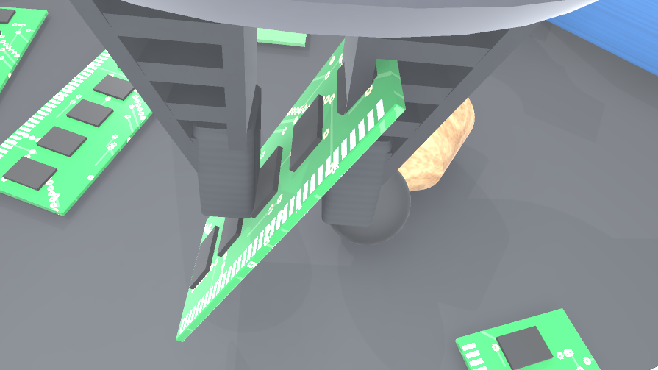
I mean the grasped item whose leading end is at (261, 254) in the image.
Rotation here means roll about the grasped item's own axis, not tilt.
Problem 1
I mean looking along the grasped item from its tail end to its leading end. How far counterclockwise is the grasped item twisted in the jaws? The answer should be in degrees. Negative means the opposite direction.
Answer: +28
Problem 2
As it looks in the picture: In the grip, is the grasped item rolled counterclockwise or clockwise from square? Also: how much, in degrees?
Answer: clockwise, 28°
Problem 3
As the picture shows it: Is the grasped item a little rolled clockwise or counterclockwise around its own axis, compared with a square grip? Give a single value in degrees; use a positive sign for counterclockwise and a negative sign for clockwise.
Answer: -28
